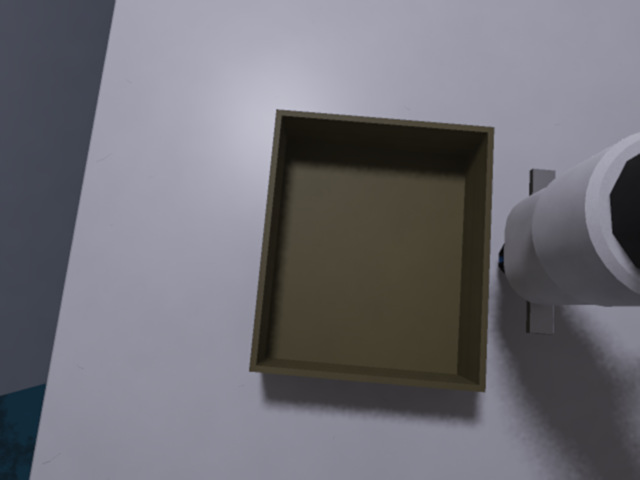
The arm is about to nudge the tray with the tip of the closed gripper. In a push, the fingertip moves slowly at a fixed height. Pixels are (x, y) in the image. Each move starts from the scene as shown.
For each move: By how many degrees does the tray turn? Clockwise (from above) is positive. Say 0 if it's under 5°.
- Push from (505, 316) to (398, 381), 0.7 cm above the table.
25
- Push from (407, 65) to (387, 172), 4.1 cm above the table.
0
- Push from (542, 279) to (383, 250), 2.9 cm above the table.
0
